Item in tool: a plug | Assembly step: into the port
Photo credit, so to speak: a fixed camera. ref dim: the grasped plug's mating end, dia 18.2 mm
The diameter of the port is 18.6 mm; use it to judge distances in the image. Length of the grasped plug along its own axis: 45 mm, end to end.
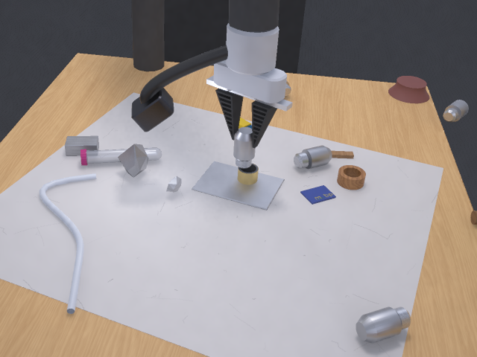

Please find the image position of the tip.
(243,165)

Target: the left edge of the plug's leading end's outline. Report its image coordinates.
(237,165)

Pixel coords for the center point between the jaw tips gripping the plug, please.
(244,142)

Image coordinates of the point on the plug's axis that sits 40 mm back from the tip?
(245,134)

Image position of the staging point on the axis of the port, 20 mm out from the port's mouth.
(249,153)

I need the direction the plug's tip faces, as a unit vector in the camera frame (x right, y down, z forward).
[-0.05, 0.82, 0.56]

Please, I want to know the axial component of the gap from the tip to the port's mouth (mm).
2.8 mm

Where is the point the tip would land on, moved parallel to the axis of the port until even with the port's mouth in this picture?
(243,167)

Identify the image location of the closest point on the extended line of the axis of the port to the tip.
(248,166)
